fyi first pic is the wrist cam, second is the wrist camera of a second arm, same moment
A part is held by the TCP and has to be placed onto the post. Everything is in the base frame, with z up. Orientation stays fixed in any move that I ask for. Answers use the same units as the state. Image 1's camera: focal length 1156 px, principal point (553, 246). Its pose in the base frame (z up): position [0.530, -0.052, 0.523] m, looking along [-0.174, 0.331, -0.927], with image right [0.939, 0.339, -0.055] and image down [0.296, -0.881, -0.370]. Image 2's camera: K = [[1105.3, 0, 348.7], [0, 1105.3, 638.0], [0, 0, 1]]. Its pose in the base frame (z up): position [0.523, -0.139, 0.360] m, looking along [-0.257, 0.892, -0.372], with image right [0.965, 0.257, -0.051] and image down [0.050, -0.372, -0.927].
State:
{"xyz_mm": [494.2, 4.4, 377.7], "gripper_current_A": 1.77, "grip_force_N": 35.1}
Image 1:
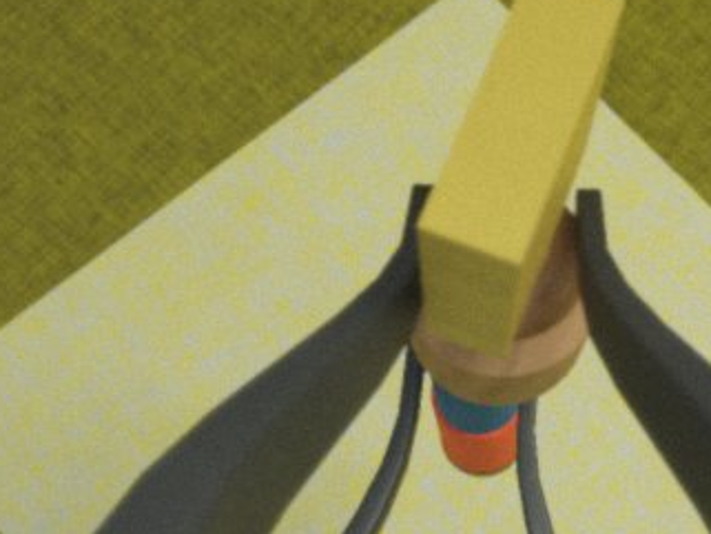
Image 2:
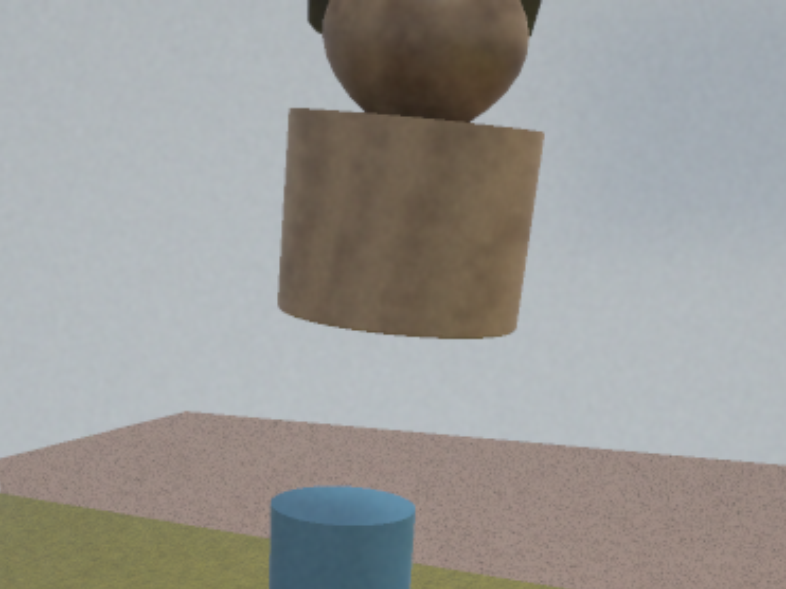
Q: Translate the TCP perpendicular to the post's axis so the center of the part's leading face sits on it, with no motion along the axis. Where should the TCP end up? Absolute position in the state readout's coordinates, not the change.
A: [487.5, 8.6, 378.3]
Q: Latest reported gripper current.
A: 1.77 A
